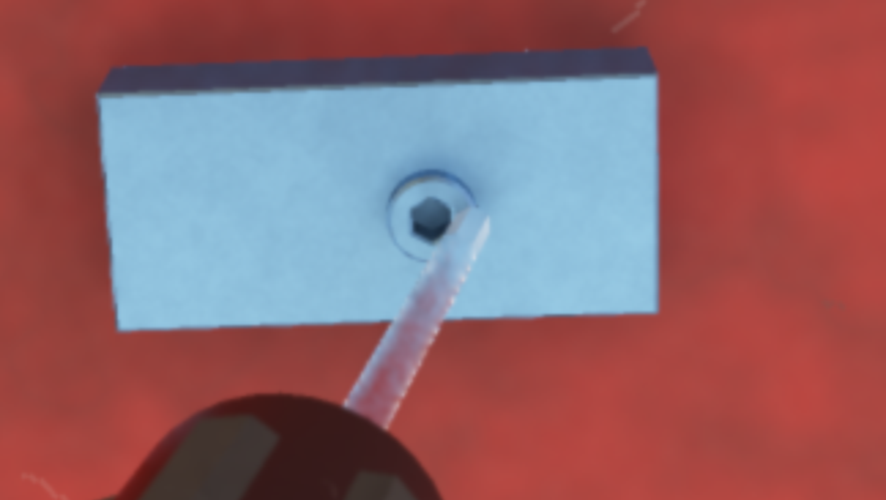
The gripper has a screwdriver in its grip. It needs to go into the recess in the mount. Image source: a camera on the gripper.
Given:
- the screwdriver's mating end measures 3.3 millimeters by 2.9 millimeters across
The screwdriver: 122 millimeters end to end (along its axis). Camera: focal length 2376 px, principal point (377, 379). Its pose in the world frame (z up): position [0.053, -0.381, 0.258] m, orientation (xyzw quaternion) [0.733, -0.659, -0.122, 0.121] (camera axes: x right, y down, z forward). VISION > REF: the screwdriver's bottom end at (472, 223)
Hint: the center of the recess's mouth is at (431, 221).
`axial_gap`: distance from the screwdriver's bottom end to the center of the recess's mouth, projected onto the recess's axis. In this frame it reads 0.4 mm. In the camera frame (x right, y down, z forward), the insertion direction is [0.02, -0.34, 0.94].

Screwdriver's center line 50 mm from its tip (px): (370, 406)
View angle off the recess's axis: 16°
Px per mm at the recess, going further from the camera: 11.0
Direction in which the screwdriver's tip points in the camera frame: [0.18, -0.31, 0.93]
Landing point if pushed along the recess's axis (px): (472, 222)

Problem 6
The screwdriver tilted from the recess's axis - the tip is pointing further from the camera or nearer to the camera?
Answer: Further

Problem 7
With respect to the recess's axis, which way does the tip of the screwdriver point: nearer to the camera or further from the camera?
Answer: Further

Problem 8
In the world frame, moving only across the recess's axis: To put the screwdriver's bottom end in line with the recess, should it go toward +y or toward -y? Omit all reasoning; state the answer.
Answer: +y

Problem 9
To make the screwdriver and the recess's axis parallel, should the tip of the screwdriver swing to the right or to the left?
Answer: Left

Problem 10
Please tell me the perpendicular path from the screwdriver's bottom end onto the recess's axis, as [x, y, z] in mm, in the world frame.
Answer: [-0.3, 3.6, 0.0]

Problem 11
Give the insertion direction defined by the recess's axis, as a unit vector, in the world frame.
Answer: [0.00, 0.00, -1.00]
